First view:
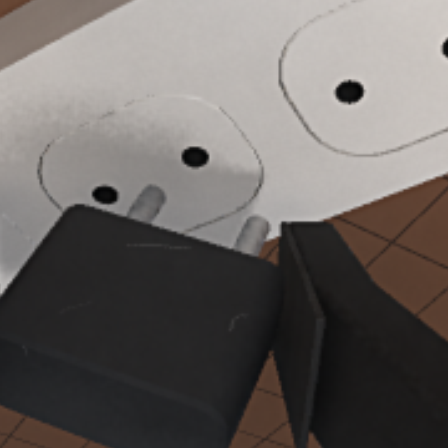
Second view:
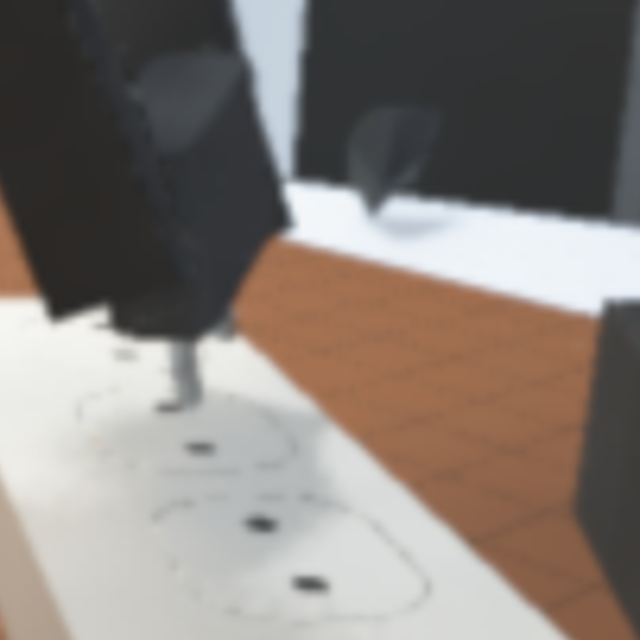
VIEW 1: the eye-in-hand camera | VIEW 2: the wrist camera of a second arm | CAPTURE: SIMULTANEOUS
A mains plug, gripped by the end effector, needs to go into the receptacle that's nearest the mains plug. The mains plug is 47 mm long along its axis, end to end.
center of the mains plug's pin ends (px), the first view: [206, 208]
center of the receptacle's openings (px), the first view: [149, 176]
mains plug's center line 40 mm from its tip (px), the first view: [112, 372]
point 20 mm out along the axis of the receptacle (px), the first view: [139, 260]
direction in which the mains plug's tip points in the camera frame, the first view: [0.41, -0.59, 0.70]
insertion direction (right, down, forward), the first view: [0.11, -0.71, 0.69]
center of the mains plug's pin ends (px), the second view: [208, 369]
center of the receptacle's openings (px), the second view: [183, 426]
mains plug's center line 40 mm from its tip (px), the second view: [175, 145]
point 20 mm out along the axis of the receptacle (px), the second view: [191, 303]
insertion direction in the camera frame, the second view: [-0.04, 0.97, 0.25]
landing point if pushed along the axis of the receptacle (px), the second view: [206, 408]
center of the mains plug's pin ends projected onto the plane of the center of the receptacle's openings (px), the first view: [207, 182]
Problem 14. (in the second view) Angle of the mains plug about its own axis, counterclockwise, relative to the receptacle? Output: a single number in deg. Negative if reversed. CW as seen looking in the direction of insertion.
-34.5
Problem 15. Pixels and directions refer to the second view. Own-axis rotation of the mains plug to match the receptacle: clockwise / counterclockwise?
counterclockwise
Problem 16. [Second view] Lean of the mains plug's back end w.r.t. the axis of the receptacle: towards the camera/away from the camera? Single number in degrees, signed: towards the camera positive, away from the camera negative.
15.7
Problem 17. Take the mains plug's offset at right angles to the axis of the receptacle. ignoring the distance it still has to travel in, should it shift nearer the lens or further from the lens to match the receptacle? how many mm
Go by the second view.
nearer the lens, 9.9 mm
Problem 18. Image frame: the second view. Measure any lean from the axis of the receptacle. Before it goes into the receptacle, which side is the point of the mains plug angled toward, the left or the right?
It's angled toward the right.
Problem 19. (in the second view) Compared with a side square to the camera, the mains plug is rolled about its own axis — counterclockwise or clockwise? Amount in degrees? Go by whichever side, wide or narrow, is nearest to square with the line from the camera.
clockwise, 22.1°
